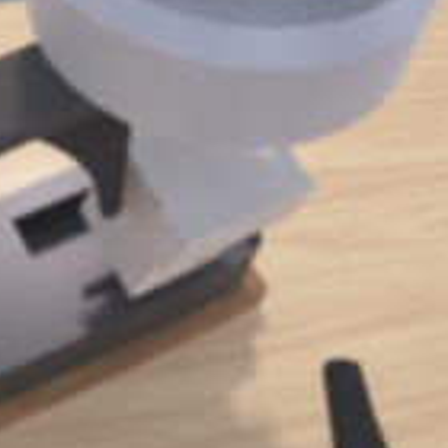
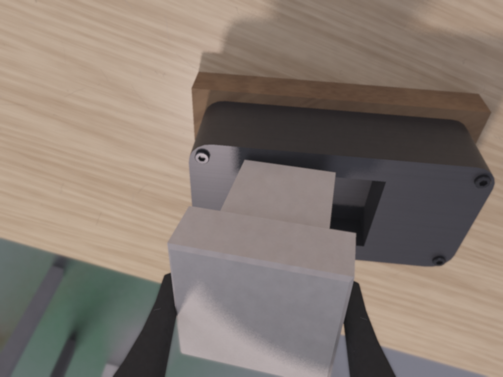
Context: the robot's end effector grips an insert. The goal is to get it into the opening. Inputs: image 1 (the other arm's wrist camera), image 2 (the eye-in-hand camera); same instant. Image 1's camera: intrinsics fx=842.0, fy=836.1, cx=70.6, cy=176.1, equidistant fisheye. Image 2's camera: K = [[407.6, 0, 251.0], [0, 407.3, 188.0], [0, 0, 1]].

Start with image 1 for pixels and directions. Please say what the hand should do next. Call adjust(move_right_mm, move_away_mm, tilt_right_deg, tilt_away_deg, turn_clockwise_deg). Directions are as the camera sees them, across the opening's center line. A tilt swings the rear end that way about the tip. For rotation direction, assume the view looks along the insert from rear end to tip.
adjust(-19.3, -4.0, -10, 0, 2)
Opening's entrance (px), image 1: (85, 242)
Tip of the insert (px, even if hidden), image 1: (148, 235)
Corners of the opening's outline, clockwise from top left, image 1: (10, 219), (109, 178), (163, 265), (60, 312)
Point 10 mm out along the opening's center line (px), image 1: (87, 228)
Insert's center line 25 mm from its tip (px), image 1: (172, 200)
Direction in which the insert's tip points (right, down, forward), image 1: [-0.21, 0.48, 0.85]
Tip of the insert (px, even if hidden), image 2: (286, 201)
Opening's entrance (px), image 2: (328, 212)
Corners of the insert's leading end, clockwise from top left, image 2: (247, 160), (333, 172), (322, 239), (245, 226)
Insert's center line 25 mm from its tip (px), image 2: (274, 245)
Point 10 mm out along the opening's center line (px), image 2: (329, 230)
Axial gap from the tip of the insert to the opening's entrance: 0.0053 m
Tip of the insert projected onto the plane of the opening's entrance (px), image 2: (286, 192)
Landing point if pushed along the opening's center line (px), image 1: (146, 242)
